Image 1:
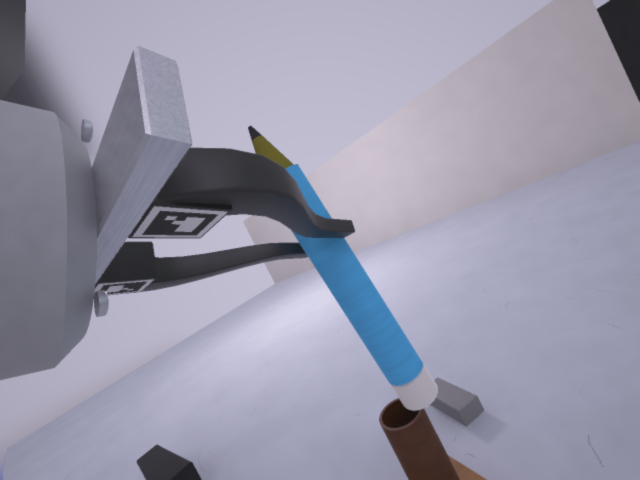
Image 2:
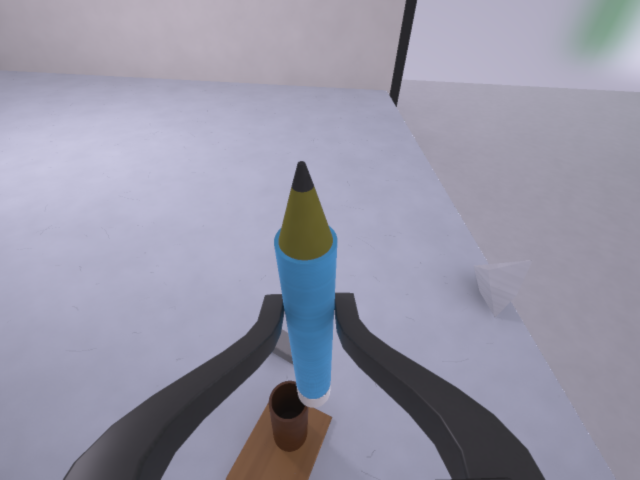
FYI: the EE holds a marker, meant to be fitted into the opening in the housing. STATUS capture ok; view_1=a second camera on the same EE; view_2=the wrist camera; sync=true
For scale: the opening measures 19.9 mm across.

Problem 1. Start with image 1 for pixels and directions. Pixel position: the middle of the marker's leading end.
[420, 396]

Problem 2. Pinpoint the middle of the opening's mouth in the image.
[400, 412]

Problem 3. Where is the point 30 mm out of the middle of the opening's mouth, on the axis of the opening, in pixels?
[373, 358]

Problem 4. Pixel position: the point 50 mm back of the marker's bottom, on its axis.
[364, 307]

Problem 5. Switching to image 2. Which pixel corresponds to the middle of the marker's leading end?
[314, 390]

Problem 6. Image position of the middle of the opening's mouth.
[288, 400]

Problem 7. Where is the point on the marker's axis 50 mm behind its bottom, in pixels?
[311, 350]

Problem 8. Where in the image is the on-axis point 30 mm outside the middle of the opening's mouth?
[287, 374]

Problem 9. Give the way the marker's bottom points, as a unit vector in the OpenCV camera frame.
[0.00, 0.71, 0.71]

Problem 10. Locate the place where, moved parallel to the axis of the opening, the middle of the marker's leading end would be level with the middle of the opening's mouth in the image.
[313, 396]

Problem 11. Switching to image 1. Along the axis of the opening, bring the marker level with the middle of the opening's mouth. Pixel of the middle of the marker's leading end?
[427, 409]

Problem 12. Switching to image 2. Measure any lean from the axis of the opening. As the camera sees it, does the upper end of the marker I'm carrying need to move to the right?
Yes

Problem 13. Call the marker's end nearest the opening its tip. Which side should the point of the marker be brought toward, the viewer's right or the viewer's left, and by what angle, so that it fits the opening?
The viewer's left, 2.9°

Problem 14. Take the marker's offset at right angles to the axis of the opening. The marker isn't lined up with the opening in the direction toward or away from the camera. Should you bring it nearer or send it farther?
Nearer

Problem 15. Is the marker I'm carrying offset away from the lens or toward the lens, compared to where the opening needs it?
It's offset away from the lens.

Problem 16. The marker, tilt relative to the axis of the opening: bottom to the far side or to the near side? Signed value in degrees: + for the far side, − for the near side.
5.2

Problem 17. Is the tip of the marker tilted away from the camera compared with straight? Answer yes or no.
yes
